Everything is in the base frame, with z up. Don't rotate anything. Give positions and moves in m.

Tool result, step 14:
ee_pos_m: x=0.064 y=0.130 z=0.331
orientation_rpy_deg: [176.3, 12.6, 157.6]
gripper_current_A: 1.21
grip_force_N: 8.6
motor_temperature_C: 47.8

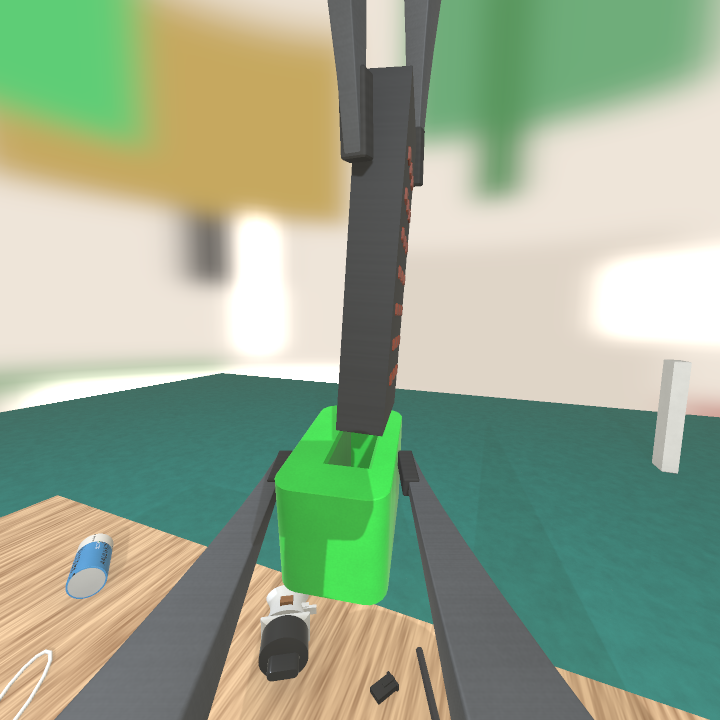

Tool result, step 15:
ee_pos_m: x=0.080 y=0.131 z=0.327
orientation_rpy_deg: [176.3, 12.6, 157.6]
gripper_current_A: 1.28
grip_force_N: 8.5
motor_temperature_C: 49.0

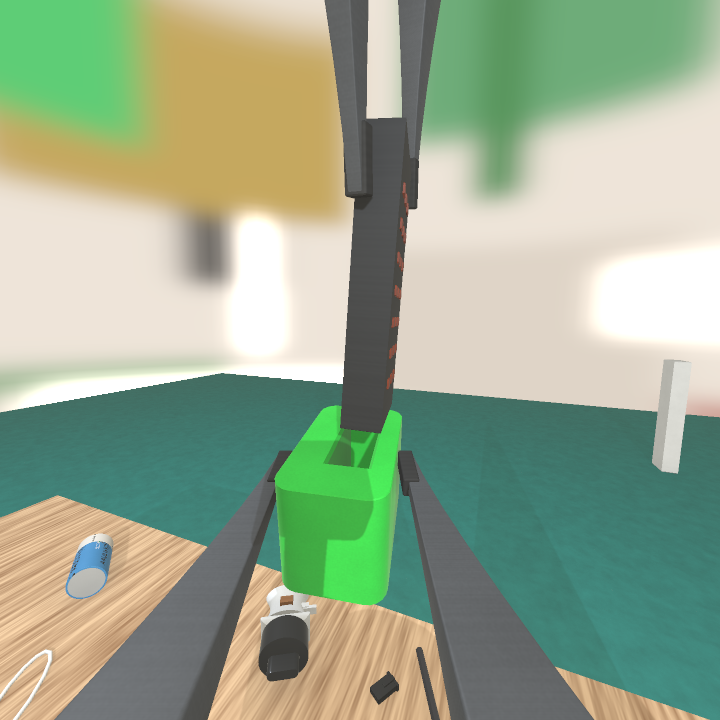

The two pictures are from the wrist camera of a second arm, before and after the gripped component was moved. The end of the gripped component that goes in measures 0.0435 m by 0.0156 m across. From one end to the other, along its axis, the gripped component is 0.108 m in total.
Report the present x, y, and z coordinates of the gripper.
x=0.080 y=0.131 z=0.327

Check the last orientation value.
[176.3, 12.6, 157.6]

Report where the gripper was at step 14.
x=0.064 y=0.130 z=0.331
